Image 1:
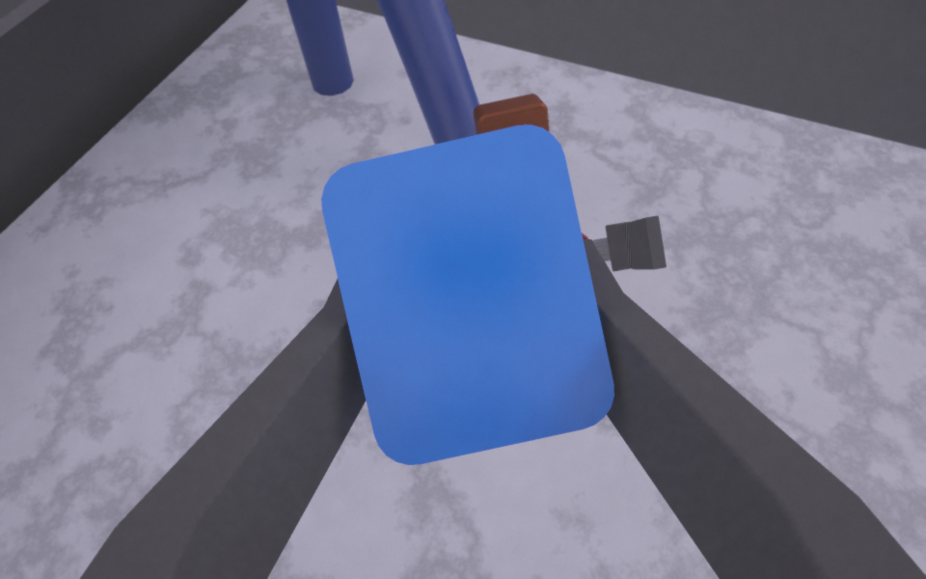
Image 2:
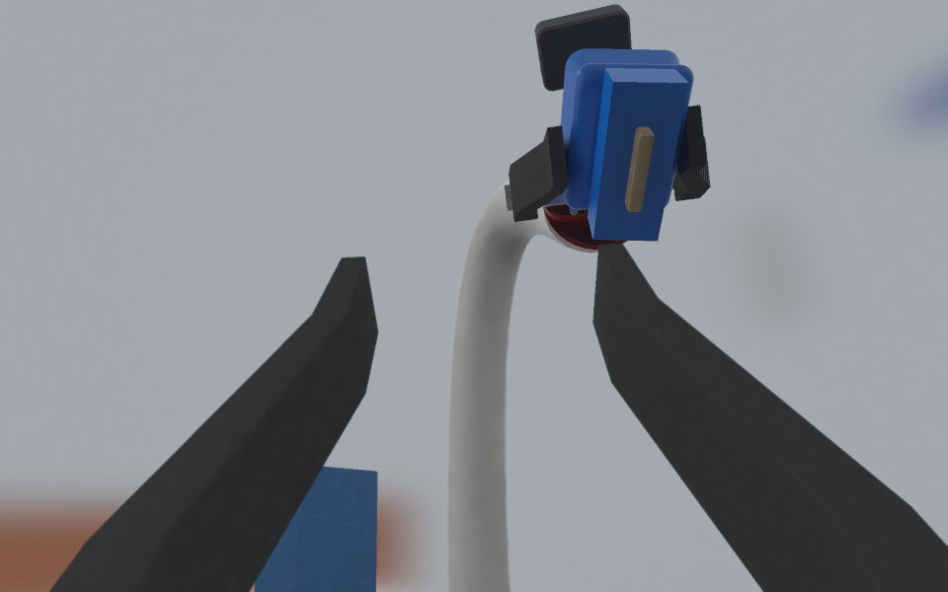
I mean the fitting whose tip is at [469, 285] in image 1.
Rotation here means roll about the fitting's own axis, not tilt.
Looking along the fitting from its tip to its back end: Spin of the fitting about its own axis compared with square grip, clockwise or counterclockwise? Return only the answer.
Clockwise
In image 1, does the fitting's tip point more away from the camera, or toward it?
Away
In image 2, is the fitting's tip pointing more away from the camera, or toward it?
Toward
